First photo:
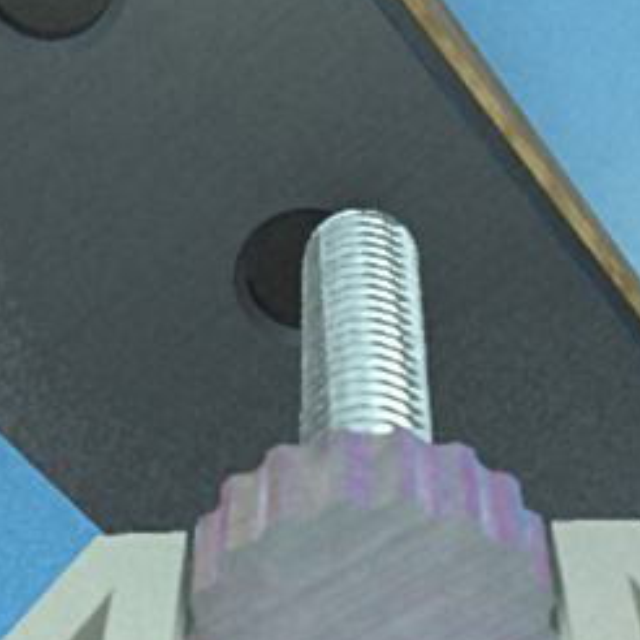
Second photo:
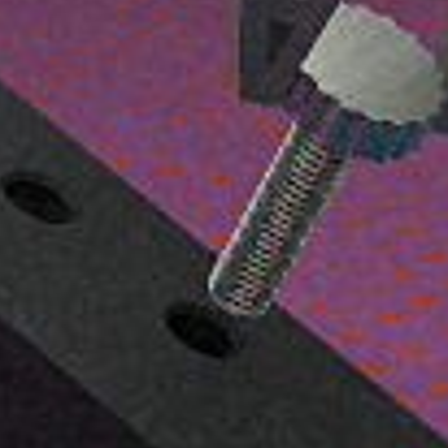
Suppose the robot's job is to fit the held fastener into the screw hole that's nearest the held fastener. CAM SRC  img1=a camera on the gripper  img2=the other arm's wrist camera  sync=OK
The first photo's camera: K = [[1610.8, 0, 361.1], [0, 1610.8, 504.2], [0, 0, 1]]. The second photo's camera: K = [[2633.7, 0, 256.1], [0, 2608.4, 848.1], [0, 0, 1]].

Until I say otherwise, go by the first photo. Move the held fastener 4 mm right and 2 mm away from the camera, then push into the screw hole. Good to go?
Not yet. That move goes the wrong way. Swing the held fastener's back end 5° right and 9° towards the camera, pivoting on its tip. Move the held fastener 4 mm left and 2 mm away from the camera. Then slide it straight in.
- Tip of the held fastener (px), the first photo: x=360, y=256
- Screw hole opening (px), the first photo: x=307, y=278
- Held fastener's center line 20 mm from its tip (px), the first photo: x=365, y=432
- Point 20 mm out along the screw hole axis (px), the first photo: x=323, y=404
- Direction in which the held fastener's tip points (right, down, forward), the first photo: [-0.02, -0.64, 0.77]
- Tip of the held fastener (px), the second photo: x=236, y=296
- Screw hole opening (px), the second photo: x=204, y=330
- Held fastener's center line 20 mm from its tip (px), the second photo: x=303, y=177
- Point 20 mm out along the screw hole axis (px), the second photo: x=272, y=196
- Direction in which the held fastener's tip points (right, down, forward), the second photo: [-0.39, 0.53, 0.75]
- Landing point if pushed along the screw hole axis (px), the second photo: x=224, y=319
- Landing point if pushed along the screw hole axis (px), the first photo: x=356, y=237
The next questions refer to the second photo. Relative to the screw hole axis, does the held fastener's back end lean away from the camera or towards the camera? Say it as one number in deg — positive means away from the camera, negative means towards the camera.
-10
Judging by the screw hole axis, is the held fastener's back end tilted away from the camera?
No
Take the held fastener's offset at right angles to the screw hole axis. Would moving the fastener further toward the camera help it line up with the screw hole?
Yes
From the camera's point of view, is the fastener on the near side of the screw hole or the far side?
The far side.
